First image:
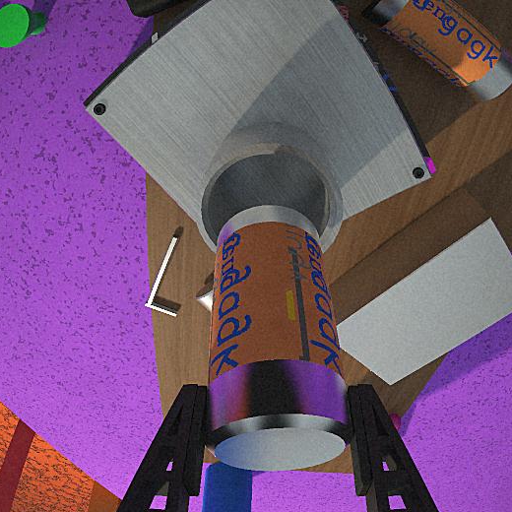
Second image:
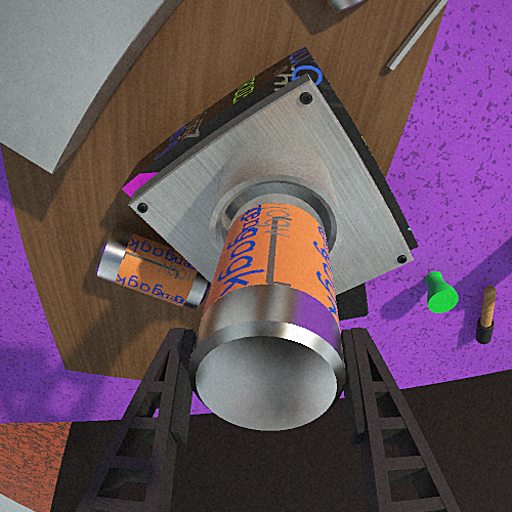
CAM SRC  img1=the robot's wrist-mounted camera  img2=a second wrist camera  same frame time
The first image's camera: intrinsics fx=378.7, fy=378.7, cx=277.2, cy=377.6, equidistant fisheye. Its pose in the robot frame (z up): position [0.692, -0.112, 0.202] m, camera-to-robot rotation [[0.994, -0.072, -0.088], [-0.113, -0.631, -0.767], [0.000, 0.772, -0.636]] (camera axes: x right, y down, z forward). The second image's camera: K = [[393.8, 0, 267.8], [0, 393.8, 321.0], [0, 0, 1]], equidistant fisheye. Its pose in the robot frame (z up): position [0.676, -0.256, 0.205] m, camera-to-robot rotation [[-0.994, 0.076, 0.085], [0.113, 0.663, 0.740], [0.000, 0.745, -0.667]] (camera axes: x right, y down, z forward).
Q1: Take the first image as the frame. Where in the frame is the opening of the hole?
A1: [268, 213]
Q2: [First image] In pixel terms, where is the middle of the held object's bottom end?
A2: [268, 243]
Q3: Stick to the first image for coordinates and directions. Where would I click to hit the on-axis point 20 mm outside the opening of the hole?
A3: [267, 242]
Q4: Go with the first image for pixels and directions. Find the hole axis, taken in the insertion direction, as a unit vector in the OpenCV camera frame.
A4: [0.00, -0.77, 0.64]
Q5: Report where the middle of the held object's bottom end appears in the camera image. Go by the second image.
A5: [277, 236]
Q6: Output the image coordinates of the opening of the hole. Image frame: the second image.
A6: [276, 234]
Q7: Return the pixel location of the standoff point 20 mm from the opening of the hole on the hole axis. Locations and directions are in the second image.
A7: [277, 268]
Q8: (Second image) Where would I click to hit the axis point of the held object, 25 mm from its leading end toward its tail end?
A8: [274, 273]
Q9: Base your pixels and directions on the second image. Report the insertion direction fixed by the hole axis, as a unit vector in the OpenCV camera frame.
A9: [0.00, -0.74, 0.67]
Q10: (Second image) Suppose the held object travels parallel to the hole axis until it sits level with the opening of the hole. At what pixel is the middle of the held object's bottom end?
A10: [276, 220]
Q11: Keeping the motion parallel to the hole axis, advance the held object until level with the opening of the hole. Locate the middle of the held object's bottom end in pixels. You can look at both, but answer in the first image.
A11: [268, 229]
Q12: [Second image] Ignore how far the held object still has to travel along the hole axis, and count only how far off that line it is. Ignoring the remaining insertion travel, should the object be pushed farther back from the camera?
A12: Yes.
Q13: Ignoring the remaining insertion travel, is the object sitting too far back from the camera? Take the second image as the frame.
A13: No.
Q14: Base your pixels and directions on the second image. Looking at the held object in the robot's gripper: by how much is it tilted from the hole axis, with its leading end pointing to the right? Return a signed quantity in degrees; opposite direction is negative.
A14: +3
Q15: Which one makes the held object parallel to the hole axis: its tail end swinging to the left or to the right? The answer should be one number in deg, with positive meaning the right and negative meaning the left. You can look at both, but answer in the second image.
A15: +3
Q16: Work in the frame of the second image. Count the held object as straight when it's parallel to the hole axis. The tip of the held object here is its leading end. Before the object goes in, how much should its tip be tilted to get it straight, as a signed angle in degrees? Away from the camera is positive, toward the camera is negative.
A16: -10°
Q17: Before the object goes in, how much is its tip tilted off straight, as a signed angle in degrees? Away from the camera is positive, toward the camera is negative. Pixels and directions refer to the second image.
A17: +10°
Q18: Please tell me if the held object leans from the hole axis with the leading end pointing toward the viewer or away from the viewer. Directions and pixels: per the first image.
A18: Toward
